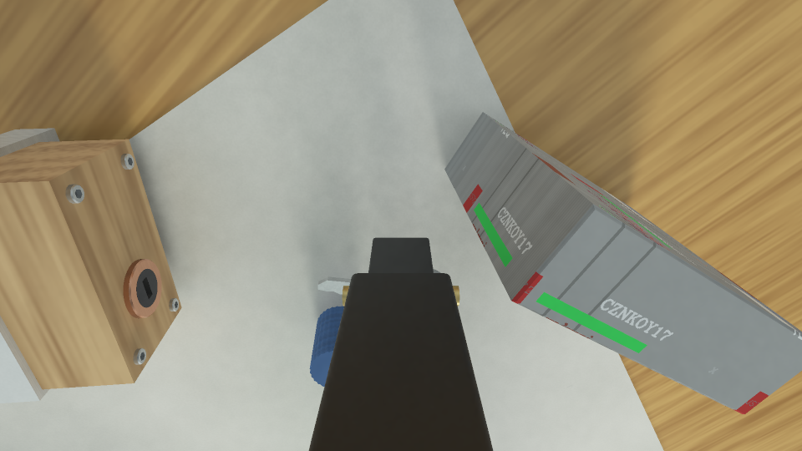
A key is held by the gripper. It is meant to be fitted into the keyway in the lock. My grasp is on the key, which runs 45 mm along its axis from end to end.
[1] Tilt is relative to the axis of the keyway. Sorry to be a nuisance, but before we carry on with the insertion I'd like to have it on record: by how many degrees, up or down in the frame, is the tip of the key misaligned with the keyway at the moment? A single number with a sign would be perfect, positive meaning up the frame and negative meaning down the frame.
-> +9°
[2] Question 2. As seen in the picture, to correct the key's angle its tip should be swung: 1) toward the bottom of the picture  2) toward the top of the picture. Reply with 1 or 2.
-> 1
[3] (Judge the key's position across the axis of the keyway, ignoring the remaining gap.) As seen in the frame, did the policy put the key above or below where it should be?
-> Below
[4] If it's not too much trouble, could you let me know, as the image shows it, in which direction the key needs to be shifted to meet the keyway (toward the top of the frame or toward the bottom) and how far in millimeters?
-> Toward the top of the frame, 2.1 mm
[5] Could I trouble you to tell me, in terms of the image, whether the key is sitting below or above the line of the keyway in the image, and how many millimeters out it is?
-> Below, 2.1 mm
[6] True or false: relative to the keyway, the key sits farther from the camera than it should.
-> True
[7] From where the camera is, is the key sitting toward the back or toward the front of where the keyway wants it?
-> back
